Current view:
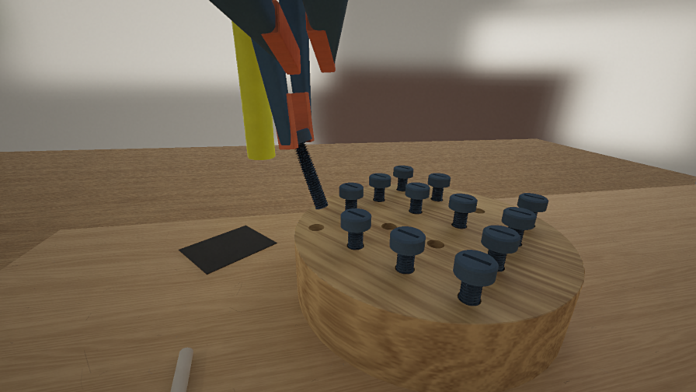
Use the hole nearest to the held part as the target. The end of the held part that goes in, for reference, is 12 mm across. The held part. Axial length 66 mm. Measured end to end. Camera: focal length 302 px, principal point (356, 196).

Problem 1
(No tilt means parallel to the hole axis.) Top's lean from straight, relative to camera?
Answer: 9° away from the camera.
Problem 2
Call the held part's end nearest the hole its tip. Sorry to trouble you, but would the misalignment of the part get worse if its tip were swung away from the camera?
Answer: No
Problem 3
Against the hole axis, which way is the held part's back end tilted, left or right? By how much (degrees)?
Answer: Left, 18 deg
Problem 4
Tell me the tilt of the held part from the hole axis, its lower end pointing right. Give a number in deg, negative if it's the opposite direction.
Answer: +18
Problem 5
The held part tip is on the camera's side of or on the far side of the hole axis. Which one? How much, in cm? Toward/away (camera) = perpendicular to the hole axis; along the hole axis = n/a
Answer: Far side, 0.56 cm
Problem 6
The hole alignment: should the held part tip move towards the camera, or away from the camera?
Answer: Towards
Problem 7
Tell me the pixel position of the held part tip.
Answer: (322, 207)
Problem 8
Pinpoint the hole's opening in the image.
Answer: (316, 227)
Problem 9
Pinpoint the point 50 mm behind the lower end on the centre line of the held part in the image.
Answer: (301, 150)
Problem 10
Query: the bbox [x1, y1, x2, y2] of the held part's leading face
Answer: [315, 204, 328, 209]
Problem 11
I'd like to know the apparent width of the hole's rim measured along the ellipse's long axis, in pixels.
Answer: 16 px
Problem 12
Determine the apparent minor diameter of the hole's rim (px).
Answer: 7 px
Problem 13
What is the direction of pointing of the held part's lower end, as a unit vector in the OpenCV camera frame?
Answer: [0.31, 0.92, 0.23]
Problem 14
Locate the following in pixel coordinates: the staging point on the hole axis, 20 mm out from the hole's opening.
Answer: (315, 205)
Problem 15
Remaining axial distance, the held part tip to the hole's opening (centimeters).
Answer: 1.63 cm
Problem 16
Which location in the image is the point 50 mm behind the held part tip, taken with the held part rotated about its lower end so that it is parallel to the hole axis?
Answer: (320, 149)
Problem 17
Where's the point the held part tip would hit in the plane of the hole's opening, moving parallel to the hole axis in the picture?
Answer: (322, 224)
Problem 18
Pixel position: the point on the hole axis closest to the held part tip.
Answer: (315, 209)
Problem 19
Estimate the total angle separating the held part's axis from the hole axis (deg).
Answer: 20 deg
